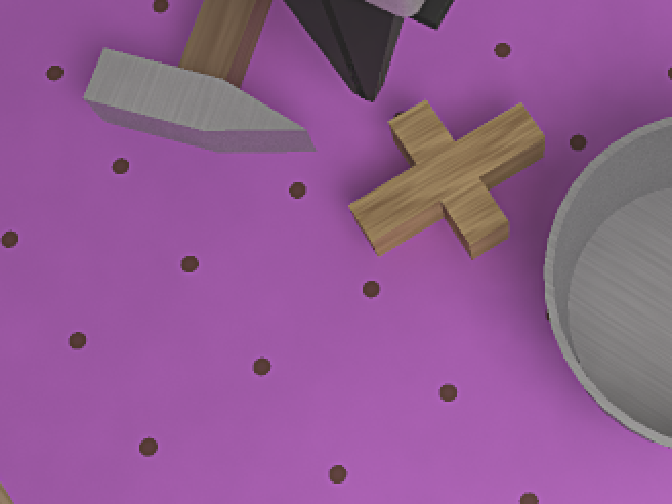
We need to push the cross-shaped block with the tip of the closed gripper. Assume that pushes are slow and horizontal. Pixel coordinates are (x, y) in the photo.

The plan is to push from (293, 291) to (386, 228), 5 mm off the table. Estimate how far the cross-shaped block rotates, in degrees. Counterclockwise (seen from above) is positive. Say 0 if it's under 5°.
0
